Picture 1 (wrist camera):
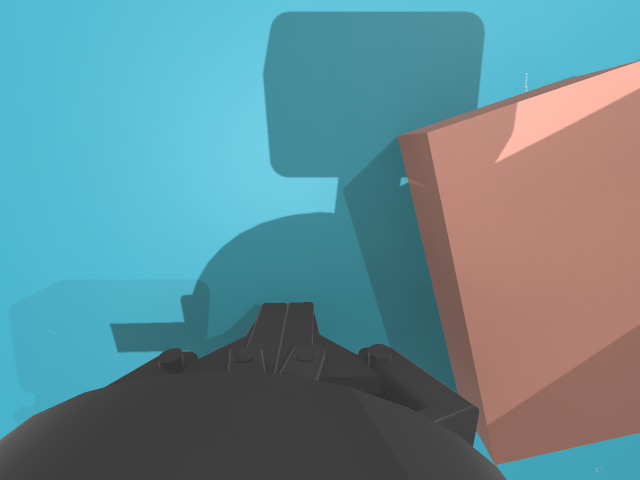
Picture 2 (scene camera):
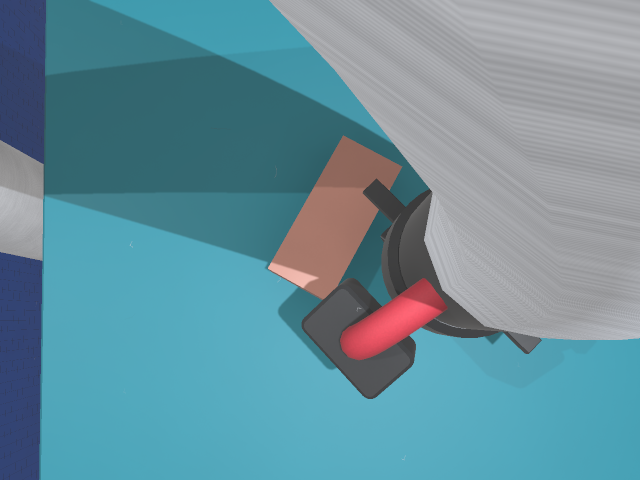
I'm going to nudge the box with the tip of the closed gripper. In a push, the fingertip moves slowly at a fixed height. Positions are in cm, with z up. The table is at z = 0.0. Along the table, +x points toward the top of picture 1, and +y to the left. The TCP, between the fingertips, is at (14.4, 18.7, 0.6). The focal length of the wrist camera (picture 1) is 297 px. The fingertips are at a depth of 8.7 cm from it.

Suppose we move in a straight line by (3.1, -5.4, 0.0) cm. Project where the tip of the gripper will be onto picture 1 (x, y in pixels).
(492, 240)

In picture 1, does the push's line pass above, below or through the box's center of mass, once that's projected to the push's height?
Above it

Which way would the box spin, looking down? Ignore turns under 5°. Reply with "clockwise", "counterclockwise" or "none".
clockwise

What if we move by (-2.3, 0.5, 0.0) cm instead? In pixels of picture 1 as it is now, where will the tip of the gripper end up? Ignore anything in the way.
(276, 402)

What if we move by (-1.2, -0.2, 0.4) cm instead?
(297, 384)

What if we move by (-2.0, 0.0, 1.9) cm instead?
(285, 452)
